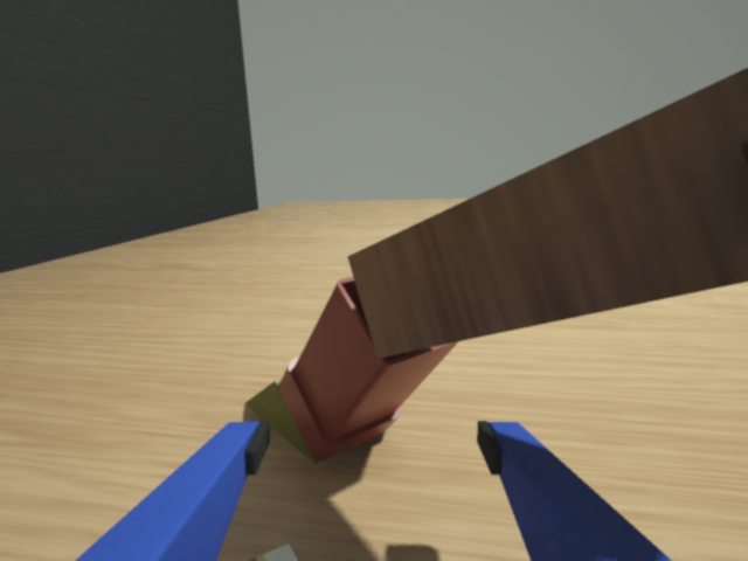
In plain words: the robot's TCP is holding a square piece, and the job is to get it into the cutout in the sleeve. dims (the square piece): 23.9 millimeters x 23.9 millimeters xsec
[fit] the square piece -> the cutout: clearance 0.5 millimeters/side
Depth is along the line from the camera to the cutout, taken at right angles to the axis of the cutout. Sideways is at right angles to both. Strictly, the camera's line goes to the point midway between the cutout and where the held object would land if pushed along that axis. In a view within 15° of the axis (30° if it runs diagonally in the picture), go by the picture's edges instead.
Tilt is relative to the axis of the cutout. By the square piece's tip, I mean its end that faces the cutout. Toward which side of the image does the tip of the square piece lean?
Left
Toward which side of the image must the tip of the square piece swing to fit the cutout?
Right
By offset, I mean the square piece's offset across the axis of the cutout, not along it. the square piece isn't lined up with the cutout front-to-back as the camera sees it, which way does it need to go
back, away from the camera
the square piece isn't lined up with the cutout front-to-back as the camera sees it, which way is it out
forward, toward the camera
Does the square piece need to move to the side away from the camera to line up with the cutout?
Yes
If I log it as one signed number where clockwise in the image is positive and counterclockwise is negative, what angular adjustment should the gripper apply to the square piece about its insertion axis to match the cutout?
3°
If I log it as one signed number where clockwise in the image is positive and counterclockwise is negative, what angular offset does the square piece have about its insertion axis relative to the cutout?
-3°
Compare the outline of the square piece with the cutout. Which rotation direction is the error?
Counterclockwise
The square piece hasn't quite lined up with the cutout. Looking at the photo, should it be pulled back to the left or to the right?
It should be pulled back to the right.
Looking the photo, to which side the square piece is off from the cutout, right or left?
Left
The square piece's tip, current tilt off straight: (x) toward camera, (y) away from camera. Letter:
y
